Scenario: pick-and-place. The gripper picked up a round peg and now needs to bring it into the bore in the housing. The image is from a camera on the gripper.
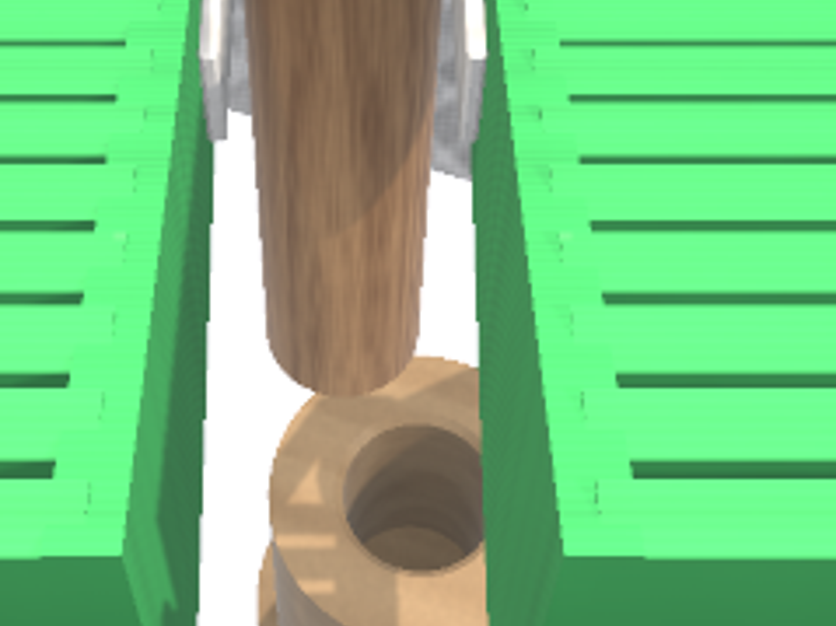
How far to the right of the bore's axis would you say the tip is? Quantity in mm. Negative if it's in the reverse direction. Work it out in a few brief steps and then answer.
Tip at (342, 326), bore at (419, 491)
Gap along the axis ≈ 29.0 mm
Pushed straight in, it lands at (342, 491)
Its miss has a component of 76.8 px to the left
Scale that way ≈ 11.38 px/mm
Offset = 76.8 / 11.38 = 6.7 mm
Answer: -6.7

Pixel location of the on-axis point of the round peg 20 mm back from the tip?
(342, 173)

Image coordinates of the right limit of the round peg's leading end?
(419, 330)

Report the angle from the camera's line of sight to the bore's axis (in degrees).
24

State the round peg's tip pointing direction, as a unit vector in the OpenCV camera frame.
[0.00, 0.67, 0.74]
